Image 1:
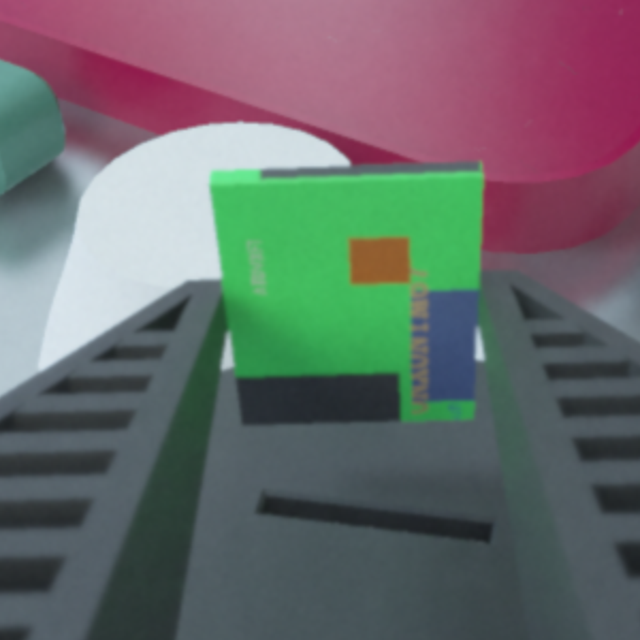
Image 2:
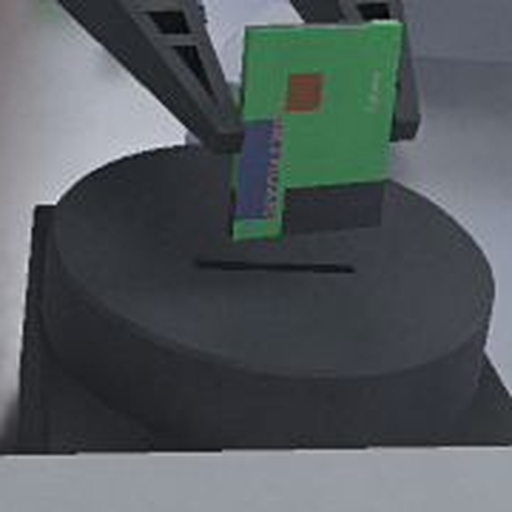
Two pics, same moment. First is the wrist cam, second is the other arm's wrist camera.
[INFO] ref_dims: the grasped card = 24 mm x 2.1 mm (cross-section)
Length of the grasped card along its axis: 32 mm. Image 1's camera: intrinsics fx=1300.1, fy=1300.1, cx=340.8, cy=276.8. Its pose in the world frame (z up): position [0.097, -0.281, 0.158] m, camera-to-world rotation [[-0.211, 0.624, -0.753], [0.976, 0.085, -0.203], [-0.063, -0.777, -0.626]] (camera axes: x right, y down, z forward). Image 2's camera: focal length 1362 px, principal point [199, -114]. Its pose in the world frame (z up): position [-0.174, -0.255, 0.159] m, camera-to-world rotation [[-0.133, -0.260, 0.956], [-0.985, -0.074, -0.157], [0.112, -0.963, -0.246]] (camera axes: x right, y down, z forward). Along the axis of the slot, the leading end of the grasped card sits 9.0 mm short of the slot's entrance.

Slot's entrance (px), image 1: [375, 515]
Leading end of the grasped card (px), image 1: [357, 416]
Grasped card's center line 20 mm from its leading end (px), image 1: [350, 273]
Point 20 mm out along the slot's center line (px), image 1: [365, 376]
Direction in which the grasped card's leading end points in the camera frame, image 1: [0.04, 0.74, 0.67]
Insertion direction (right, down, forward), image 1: [0.06, 0.78, 0.63]
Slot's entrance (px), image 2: [274, 264]
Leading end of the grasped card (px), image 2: [304, 230]
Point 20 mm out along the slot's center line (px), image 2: [290, 145]
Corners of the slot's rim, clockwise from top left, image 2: [194, 257], [349, 262], [353, 271], [196, 267]
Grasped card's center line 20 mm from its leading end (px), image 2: [317, 103]
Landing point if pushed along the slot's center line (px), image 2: [297, 284]
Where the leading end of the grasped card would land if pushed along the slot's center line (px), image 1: [362, 475]
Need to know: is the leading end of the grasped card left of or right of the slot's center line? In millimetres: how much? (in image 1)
1.1 mm left
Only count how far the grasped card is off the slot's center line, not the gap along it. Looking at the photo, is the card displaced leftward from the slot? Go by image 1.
Yes
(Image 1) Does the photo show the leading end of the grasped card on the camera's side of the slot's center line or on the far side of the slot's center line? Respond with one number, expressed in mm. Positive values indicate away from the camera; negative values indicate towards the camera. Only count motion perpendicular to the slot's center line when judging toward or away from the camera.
5.8
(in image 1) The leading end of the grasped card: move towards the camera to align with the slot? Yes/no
Yes
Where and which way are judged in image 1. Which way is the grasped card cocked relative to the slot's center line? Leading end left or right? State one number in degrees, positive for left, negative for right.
1
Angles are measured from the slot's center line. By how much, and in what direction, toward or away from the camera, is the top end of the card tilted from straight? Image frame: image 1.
3° toward the camera
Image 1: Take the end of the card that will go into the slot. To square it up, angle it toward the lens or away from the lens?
Toward the lens
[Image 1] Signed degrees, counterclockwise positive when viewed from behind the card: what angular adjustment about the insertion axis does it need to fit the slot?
-12
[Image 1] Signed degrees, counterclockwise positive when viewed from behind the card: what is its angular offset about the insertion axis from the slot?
+12
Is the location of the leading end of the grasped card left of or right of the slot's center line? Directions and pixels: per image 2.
Right
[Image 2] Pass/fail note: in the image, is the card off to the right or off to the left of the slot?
Off to the right
